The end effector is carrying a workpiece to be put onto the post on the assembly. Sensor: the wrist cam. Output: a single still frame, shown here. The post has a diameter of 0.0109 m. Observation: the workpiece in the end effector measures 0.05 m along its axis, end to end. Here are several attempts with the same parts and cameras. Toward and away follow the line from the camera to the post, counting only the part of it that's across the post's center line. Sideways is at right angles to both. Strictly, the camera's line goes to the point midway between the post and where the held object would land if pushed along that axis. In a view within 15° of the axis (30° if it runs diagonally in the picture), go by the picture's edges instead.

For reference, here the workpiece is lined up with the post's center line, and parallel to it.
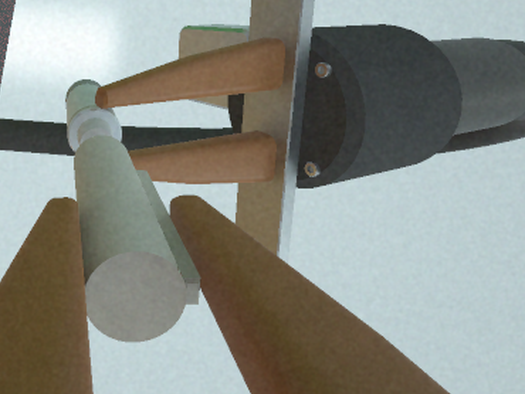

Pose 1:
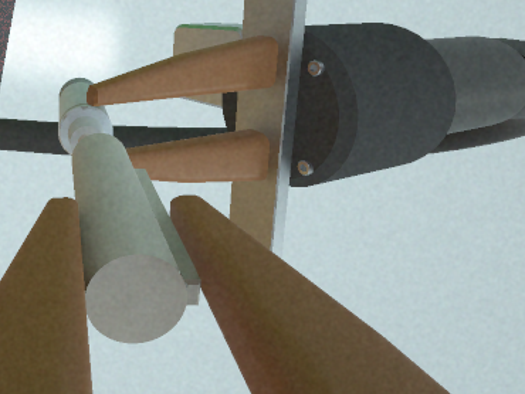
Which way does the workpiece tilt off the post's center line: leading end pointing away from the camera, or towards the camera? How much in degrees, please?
towards, 1°
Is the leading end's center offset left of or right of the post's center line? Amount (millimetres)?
right, 2.2 mm

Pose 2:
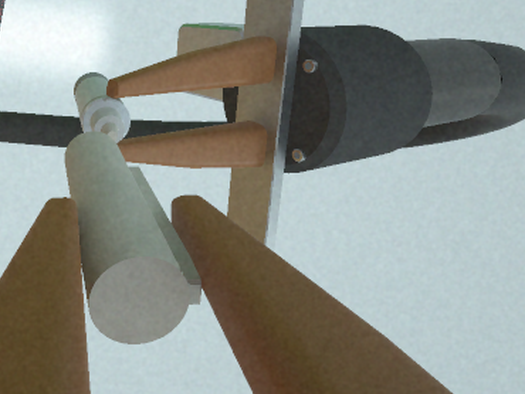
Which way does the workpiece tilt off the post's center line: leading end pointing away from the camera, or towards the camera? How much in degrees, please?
towards, 2°
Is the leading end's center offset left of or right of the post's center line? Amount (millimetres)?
left, 7.0 mm

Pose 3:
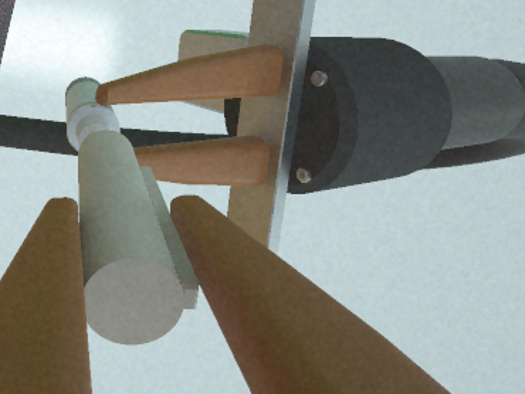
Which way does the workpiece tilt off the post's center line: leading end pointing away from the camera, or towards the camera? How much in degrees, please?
towards, 2°
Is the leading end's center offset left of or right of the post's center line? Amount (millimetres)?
right, 1.5 mm

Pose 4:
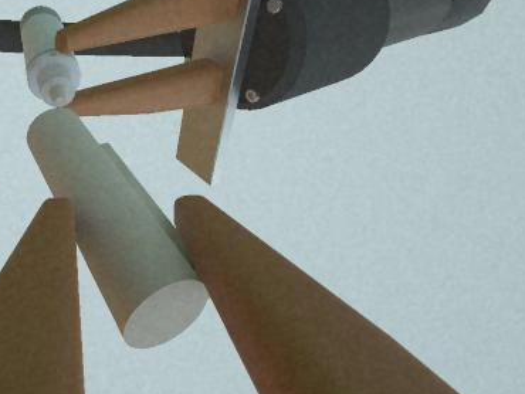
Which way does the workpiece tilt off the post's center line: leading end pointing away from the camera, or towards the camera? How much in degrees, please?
towards, 3°
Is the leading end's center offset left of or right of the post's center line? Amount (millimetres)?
left, 3.4 mm

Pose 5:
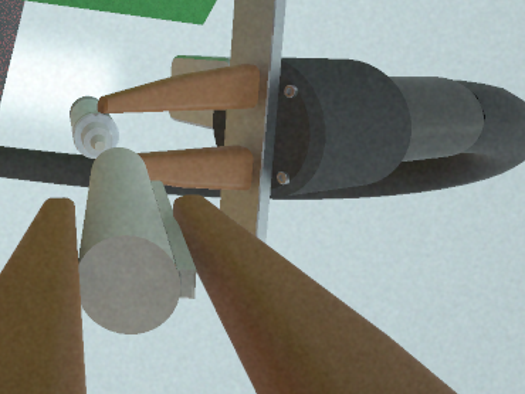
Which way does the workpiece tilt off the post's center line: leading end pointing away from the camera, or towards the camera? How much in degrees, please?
away, 3°
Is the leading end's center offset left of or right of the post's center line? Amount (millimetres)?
right, 2.0 mm

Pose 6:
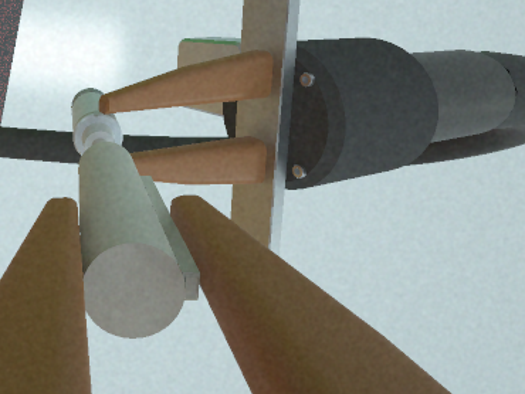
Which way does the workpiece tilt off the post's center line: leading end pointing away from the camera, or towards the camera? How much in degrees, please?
away, 2°

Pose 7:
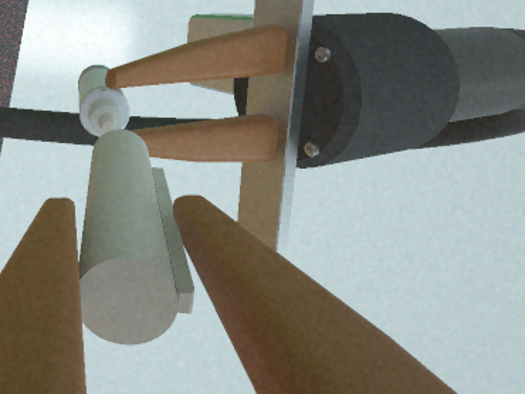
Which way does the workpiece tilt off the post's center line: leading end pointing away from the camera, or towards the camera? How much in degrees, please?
towards, 1°
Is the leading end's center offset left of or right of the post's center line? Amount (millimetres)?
right, 1.3 mm
